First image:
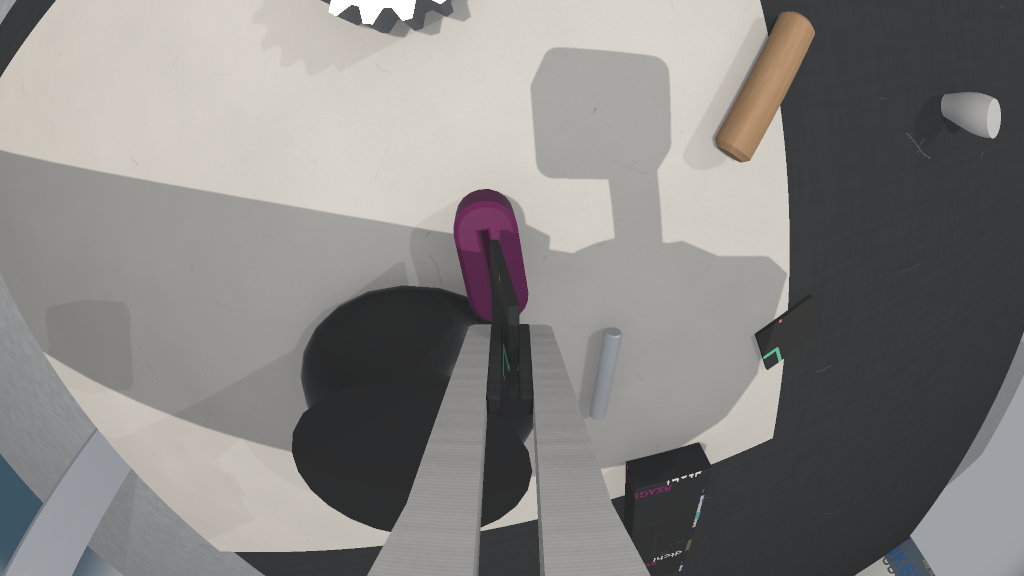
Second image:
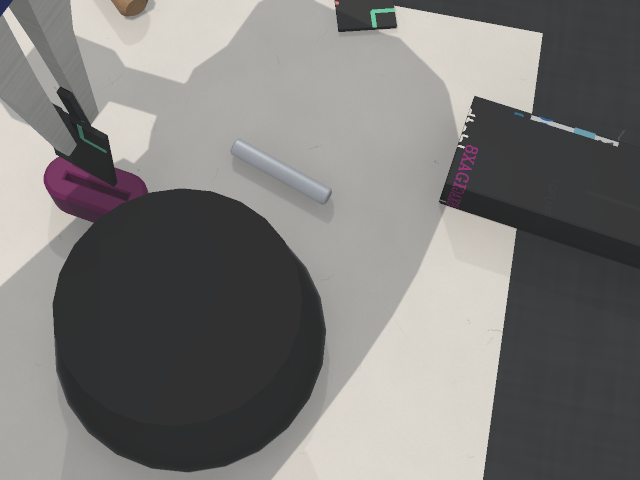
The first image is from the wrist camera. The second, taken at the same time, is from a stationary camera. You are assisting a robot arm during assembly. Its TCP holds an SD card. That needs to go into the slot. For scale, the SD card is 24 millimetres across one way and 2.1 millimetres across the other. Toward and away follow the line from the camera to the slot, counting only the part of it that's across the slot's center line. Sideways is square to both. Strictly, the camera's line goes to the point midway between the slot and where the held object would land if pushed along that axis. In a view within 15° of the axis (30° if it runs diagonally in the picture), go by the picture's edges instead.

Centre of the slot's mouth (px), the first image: (491, 271)
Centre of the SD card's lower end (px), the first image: (494, 281)
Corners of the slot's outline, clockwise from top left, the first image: (478, 232), (488, 230), (502, 306), (493, 308)
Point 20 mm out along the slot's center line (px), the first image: (493, 304)
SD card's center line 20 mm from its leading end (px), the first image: (505, 323)
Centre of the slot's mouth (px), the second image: (96, 186)
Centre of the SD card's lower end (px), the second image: (86, 168)
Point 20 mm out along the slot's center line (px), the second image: (84, 160)
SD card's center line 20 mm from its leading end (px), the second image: (78, 139)
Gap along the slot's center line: 10.7 mm
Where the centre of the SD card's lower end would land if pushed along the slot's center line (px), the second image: (93, 182)
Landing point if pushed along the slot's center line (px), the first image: (493, 264)
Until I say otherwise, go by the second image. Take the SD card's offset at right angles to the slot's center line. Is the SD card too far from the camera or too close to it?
Too far from the camera, by 2.0 mm.
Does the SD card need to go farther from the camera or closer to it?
Closer to the camera, by 2.0 mm.
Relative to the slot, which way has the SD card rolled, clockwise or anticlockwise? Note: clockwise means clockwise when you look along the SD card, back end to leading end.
Clockwise
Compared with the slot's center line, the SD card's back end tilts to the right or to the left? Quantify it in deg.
5.4° right
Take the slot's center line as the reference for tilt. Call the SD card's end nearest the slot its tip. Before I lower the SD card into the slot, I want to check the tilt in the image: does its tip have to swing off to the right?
Yes
